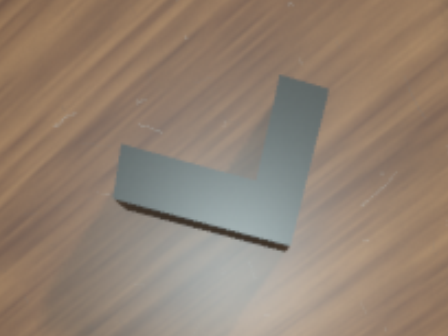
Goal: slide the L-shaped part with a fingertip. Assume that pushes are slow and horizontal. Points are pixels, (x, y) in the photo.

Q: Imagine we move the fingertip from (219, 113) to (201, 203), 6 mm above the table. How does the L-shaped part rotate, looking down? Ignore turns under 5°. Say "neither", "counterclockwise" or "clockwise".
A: counterclockwise
